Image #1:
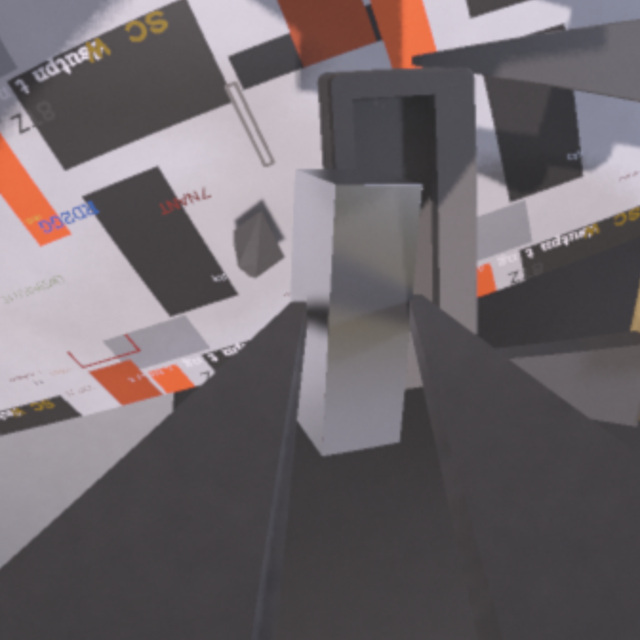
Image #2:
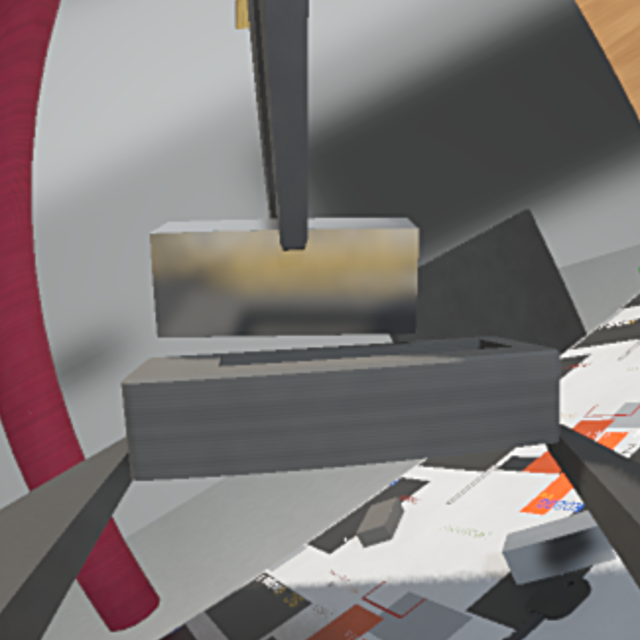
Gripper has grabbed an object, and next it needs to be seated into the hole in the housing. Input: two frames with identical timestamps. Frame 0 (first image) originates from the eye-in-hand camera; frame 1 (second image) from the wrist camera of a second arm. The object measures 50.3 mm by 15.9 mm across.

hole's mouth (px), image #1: (399, 219)
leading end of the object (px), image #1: (327, 292)
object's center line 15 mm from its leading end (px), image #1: (357, 316)
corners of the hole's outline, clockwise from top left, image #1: (352, 98), (435, 94), (440, 326), (364, 337)
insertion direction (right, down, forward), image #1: [-0.19, -0.21, 0.96]
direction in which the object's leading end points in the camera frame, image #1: [-0.41, -0.18, 0.90]
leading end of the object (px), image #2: (287, 324)
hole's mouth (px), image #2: (363, 351)
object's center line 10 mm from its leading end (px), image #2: (285, 276)
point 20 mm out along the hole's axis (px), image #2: (358, 241)
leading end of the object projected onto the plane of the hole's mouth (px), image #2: (288, 347)
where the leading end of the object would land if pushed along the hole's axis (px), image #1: (324, 284)
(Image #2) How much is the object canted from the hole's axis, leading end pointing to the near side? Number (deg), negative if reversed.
-13
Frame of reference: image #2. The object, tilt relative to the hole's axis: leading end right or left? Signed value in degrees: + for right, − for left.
-2
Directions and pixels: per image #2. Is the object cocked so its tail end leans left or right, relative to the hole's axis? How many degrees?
2° right
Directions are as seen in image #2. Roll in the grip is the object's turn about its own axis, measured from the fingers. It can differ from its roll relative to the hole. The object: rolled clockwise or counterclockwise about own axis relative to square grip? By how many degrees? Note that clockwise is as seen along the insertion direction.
7° clockwise
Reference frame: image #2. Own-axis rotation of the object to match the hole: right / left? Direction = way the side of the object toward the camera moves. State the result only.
right
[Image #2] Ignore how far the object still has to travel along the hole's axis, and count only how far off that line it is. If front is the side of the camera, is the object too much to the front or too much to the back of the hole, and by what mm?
Too much to the back, 15 mm.
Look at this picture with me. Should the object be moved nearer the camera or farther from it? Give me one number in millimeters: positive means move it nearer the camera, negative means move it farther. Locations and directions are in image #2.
+15 mm
